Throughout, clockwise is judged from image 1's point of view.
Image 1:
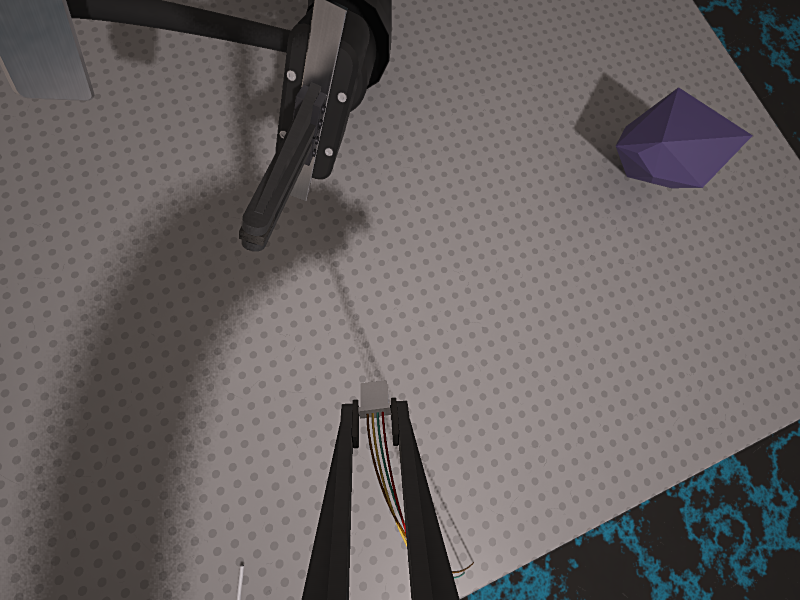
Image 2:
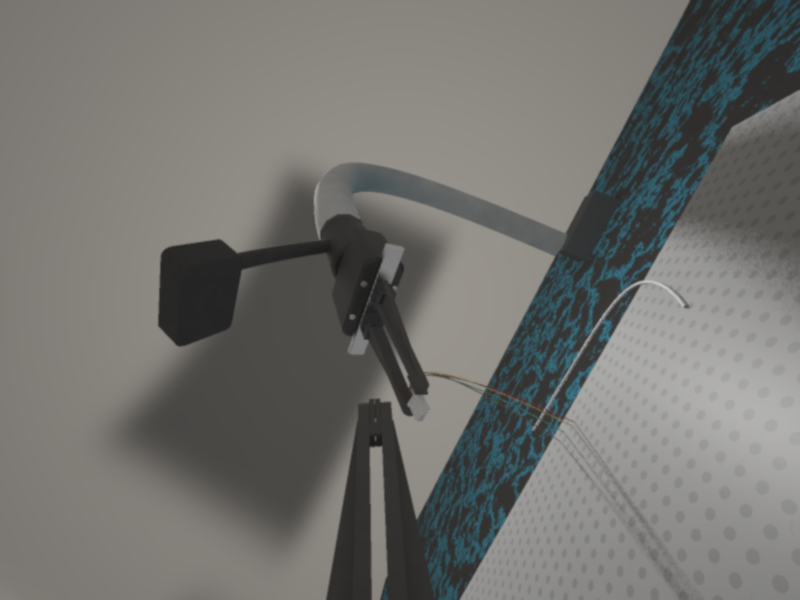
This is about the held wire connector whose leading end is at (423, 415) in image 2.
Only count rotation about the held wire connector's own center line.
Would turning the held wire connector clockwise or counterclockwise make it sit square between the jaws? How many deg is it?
7° clockwise
